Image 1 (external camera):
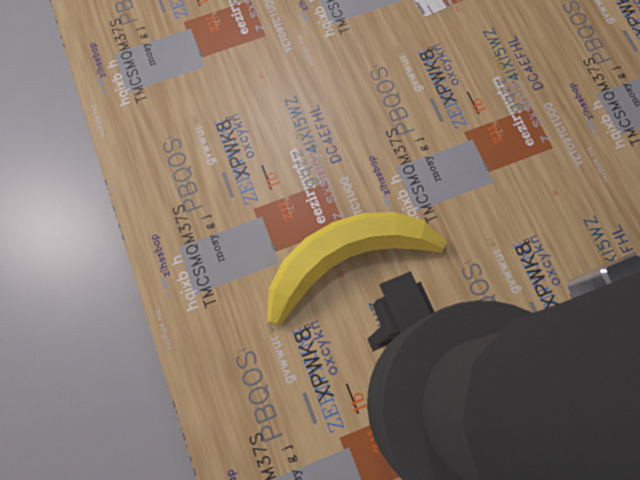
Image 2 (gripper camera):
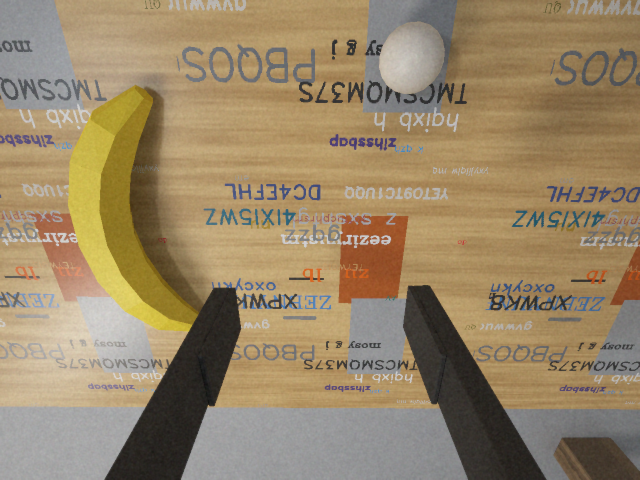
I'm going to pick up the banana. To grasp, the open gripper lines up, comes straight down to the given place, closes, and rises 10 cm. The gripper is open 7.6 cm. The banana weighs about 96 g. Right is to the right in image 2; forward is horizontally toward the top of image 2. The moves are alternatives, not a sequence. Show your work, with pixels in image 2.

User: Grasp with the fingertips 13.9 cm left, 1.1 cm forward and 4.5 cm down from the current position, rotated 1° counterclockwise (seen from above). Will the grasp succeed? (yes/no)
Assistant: Open fingertips: (14, 247) and (145, 243)
Their height above the table: 3.5 cm
Way in: clear.
Between the pads: nothing. They close 0.6 cm short of it.
Answer: no

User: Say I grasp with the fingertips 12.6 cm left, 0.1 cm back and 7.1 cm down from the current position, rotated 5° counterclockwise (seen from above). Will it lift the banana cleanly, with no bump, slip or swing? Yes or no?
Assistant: Open fingertips: (78, 249) and (188, 239)
Their height above the table: 0.9 cm
Way in: clear.
The fingers overlap it by 2.1 cm from their tips.
Width at the pads: 3.4 cm
Once gripped, the pads press on it head-on.
Weight: about 96 g
Center of mass: (124, 234), 1.1 cm horizontally from the middle of where it's gripped
The pads can hold that.
Answer: Yes
